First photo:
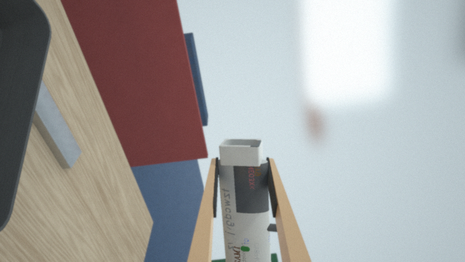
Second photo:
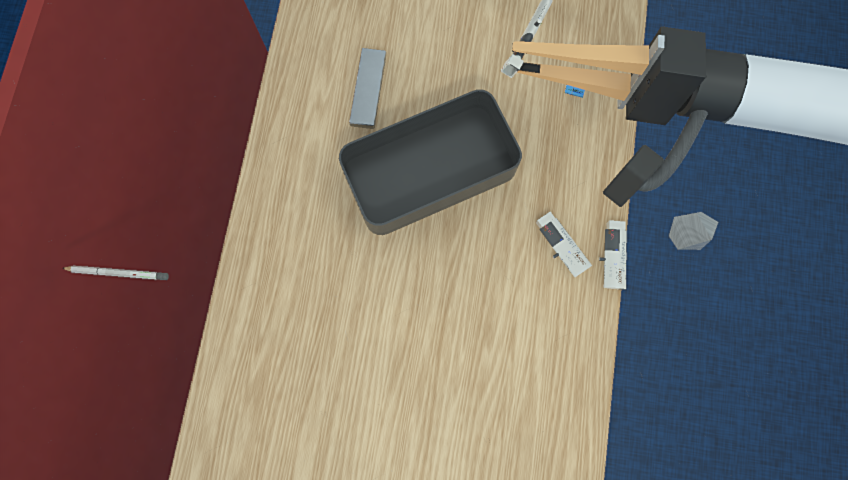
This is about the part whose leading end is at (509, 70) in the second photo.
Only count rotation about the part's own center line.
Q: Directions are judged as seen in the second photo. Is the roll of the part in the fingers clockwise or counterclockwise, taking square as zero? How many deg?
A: 14 deg clockwise
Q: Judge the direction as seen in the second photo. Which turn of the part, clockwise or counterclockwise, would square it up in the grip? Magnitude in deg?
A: 14 deg counterclockwise
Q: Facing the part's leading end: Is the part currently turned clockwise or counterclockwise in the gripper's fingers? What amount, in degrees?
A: 14 deg clockwise
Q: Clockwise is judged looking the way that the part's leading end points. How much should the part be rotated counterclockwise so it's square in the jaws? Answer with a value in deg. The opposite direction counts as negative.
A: -14
